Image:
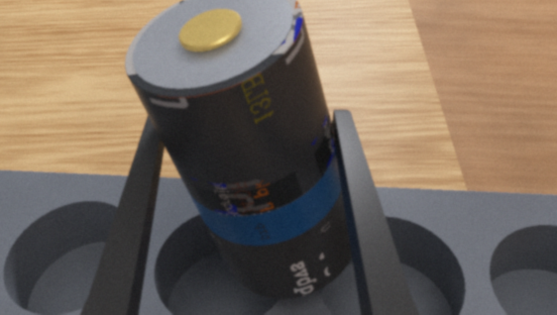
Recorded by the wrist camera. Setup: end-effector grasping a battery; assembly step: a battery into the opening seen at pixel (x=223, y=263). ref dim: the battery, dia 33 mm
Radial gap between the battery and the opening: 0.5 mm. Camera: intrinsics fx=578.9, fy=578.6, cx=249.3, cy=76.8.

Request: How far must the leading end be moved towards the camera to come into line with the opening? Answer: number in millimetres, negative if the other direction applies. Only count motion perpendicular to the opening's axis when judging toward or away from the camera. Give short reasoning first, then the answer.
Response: Leading end at (290, 235), opening at (223, 263)
Gap along the axis ≈ 6.1 mm
Pushed straight in, it lands at (291, 251)
Its miss has a component of 2.4 px further from the camera
Scale that way ≈ 3.48 px/mm
Offset = 2.4 / 3.48 = 0.7 mm
Answer: 0.7

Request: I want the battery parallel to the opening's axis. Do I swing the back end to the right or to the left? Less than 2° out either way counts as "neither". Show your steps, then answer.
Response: Leading end at (290, 235)
50 mm back along its center line: (229, 79)
If it were straight, that would be at (278, 70)
The difference has a component of 49.3 px to the left
At about 5.31 px/mm, that's 49.3 / 5.31 = 9.3 mm
Its back end leans asin(9.3 / 50) = 11° that way, so its leading end points to the right
Answer: Right
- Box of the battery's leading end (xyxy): [224, 182, 358, 299]
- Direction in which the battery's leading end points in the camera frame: [0.27, 0.75, 0.60]
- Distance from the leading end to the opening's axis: 17.0 mm
